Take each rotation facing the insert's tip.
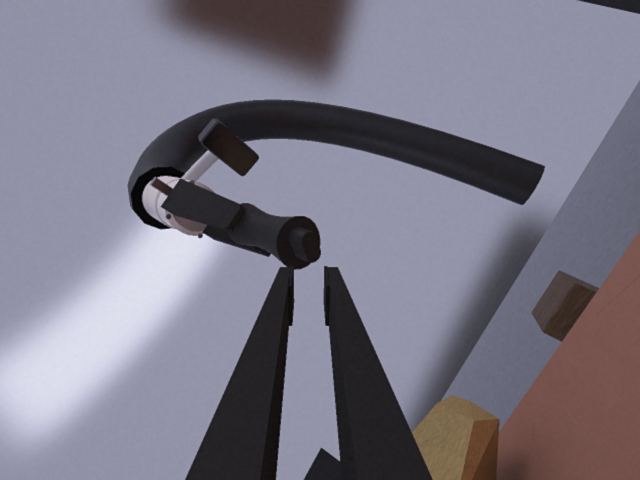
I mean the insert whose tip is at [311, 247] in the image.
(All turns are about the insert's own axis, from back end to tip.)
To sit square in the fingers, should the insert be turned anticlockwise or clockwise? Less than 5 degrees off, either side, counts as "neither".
Anticlockwise
